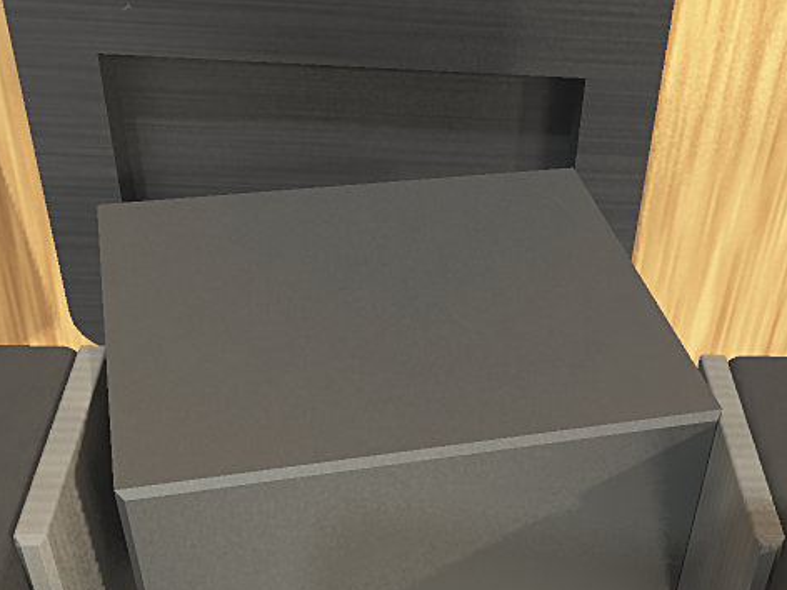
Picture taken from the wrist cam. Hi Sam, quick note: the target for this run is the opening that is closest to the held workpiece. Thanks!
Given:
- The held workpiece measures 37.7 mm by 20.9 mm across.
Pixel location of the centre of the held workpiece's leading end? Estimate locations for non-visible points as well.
(349, 293)

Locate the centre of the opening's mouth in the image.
(349, 197)

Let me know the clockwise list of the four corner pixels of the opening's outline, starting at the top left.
(97, 53), (585, 78), (556, 316), (138, 303)

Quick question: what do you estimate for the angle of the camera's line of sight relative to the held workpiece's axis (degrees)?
35°

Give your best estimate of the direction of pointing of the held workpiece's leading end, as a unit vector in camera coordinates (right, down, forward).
[-0.27, -0.69, 0.67]

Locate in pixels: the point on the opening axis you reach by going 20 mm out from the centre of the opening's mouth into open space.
(339, 319)

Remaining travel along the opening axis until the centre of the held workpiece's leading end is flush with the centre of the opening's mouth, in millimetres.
13.8 mm

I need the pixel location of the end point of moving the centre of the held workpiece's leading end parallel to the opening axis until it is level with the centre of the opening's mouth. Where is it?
(355, 212)

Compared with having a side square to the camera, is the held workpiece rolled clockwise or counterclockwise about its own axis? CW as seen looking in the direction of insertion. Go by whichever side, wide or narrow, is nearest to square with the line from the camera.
clockwise

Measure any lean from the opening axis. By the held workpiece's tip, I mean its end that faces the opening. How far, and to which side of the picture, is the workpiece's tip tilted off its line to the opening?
12° to the left

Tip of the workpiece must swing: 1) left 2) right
2

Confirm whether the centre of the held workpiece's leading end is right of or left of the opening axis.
right

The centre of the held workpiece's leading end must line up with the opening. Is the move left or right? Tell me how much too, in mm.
left, 0.7 mm

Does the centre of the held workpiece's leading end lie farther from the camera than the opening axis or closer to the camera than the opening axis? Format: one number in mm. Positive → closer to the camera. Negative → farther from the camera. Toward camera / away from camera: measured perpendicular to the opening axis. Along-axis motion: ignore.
-1.5

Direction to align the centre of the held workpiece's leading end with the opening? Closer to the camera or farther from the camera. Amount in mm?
closer, 1.5 mm

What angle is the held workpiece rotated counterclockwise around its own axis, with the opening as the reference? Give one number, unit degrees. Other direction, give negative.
1
